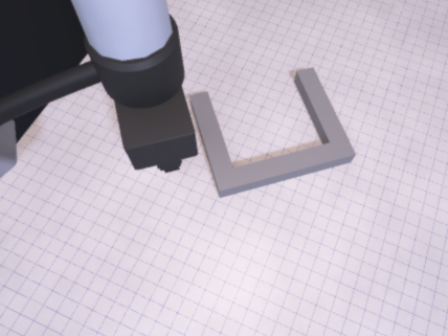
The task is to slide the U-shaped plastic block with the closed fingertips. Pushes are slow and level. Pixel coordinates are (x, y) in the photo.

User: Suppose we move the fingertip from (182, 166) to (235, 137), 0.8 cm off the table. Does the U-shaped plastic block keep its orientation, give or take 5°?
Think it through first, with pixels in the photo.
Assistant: In the photo, it goes mostly right.
The center of mass is at (273, 140).
The push's line passes above the center of mass.
Pushing right, above the center of mass, turns it clockwise.
Answer: No
